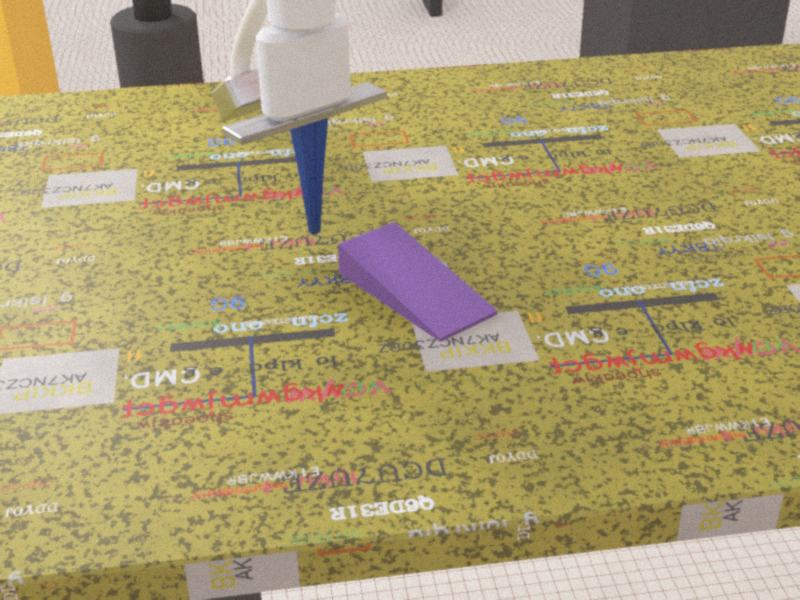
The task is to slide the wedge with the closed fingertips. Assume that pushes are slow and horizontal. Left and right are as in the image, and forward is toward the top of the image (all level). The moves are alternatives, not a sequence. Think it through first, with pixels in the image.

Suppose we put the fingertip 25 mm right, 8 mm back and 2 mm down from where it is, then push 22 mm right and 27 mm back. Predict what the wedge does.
Center of mass: (402, 274)
Path: (348, 240) to (378, 259)
The line of the push goes through the center of mass.
That leaves almost no lever to turn it.
Answer: It slides along with almost no turn.

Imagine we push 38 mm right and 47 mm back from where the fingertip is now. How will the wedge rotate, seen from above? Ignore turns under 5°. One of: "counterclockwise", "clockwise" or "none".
Center of mass: (402, 274)
Path: (314, 233) to (365, 266)
Looking along the push, its line passes 14 mm right of the center of mass.
Pushing on the right turns it counterclockwise.
Answer: counterclockwise

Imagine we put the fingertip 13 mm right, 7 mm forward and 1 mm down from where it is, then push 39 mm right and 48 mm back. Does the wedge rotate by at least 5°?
Center of mass: (402, 274)
Path: (332, 228) to (385, 262)
The line of the push goes through the center of mass.
That leaves almost no lever to turn it.
Answer: No
